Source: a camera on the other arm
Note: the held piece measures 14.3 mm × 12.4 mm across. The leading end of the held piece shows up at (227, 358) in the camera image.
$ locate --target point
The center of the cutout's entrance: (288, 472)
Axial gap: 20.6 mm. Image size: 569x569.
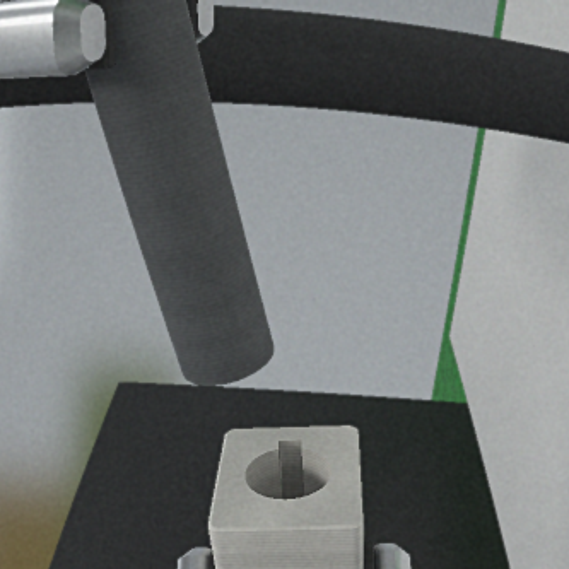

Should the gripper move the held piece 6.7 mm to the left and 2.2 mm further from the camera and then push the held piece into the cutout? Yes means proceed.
No. That move goes the wrong way. Tilt the held piece's tail end 9 degrees to the right and 2 degrees further from the camera, pivoting on its leading end. Twist it 10 degrees anticlockwise, as seen from its tail end. Shift the held piece 6.7 mm to the right and 2.2 mm further from the camera. Then guide it straight in.
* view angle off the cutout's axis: 54 degrees
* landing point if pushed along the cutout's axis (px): (242, 486)
